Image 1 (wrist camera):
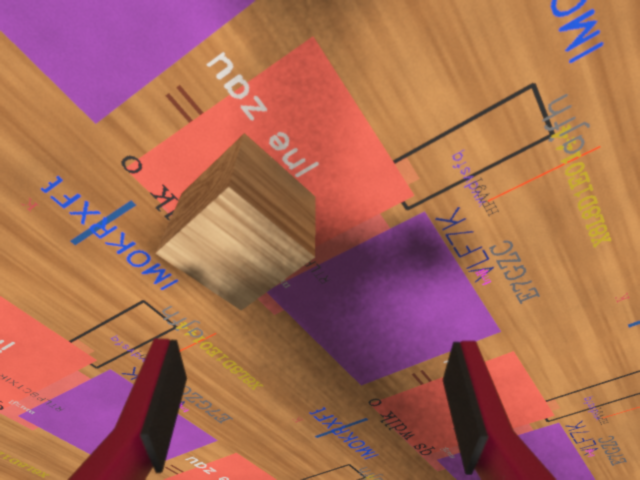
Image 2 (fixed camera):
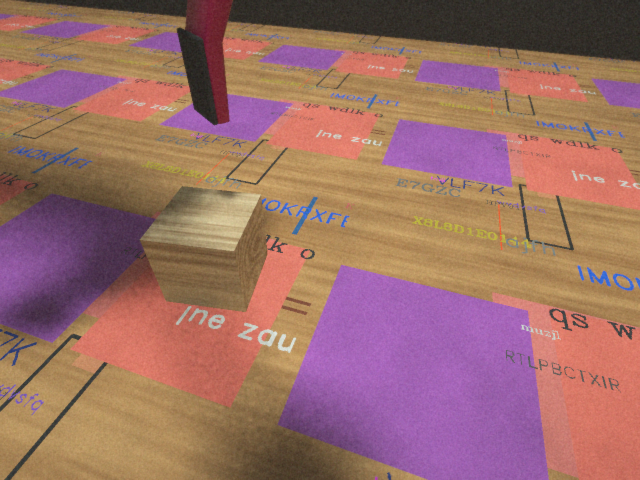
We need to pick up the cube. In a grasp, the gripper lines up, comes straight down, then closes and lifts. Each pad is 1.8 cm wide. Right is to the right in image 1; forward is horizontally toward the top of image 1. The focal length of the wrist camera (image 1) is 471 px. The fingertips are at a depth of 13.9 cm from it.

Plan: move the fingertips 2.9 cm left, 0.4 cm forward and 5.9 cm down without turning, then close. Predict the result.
It's held firmly, and lifts cleanly.

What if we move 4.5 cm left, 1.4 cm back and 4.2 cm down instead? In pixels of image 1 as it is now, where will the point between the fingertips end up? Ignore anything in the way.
(200, 293)

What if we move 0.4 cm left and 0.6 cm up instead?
(299, 375)

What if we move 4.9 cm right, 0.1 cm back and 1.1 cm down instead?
(469, 331)

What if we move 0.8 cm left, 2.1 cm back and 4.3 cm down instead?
(296, 303)
